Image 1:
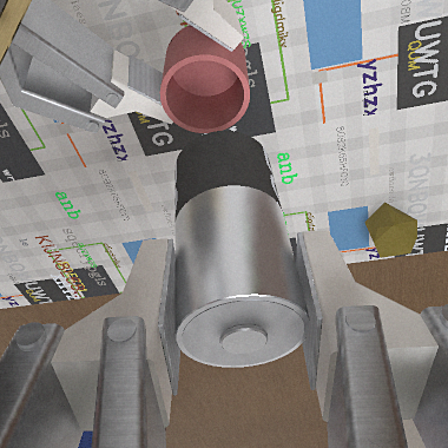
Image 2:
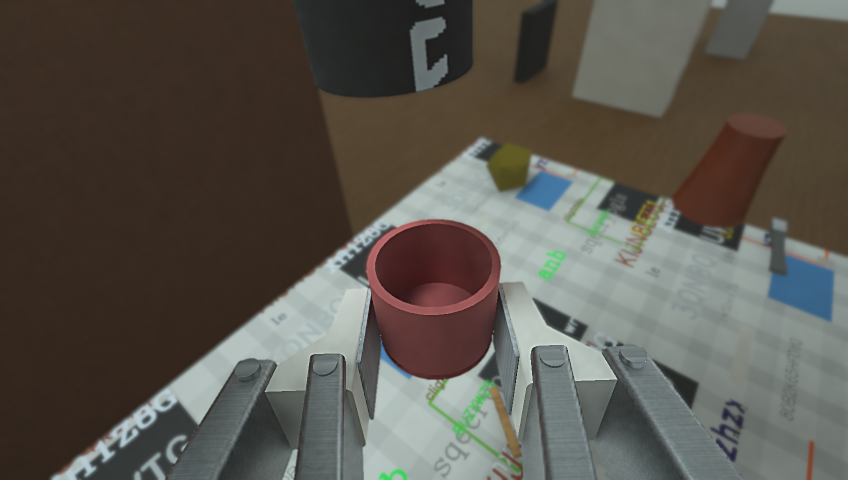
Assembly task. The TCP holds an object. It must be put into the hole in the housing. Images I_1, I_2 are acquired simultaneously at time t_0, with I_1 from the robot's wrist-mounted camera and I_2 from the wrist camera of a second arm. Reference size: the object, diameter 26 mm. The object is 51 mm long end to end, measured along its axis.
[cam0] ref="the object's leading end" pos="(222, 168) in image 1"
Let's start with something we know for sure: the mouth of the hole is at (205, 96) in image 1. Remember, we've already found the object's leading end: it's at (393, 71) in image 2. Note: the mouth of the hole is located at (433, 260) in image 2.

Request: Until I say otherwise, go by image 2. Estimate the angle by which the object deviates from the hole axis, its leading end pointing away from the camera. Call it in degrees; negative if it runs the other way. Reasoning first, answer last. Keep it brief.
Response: If it were straight, the object would be seen about 72° from end-on
It's seen about 75° from end-on
Its tail end leans 75 - 72 = 3° further from the camera, so its leading end points nearer to the camera
So: -3

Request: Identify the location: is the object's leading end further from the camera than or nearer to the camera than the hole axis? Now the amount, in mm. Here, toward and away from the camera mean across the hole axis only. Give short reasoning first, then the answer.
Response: Image 2: leading end at (393, 71), hole at (433, 260)
Image 1: leading end at (222, 168), hole at (205, 96)
Let g be the gap along the axis, d the offset away from image 2's camera, and s the offset to the right in image 2
s ≈ -5.0 mm
In image 2 it looks 31.4 mm out along the axis: 0.71 g + 0.71 d + 0.03 s = 31.4
In image 1 it looks 5.0 mm across the axis (right is positive): 0.83 d - 0.55 s = 5.0
Solving: g = 41.7 mm, d = 2.7 mm
So: further, 2.7 mm
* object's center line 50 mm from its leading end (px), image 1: (243, 336)
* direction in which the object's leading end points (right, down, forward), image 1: [-0.07, -0.66, 0.75]
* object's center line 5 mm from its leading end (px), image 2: (389, 37)
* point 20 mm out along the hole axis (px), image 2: (429, 189)
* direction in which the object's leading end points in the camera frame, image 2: [0.09, 0.77, 0.64]
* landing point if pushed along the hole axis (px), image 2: (411, 254)
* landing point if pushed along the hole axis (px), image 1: (219, 90)
